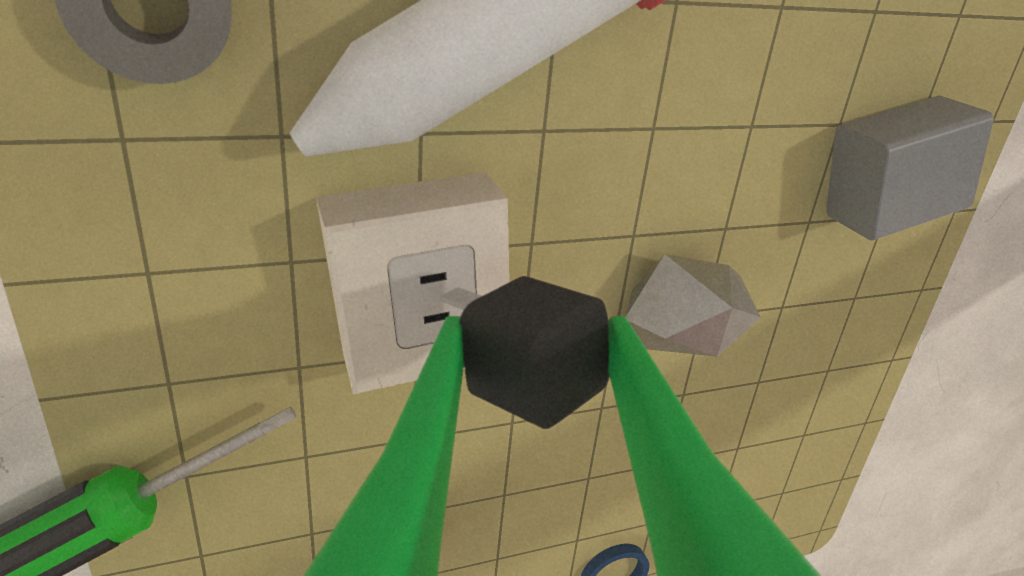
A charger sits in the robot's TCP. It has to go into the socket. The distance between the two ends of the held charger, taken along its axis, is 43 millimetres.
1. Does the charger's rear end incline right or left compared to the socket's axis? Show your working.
Tip at [451, 315]
30 mm back along its center line: [536, 349]
If it were straight, that would be at [485, 384]
The difference has a component of 61.7 px right
At about 4.36 px/mm, that's 61.7 / 4.36 = 14.2 mm
Its rear end leans asin(14.2 / 30) = 28° that way, so its tip points left
Answer: Right
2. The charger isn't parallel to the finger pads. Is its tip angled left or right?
Left
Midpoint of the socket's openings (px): [435, 298]
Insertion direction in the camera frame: [-0.33, -0.49, 0.81]
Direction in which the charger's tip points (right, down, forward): [-0.72, -0.24, 0.65]
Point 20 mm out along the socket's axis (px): [454, 338]
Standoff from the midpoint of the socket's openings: 11.1 mm
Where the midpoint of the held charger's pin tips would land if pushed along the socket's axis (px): [440, 294]
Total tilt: 28°
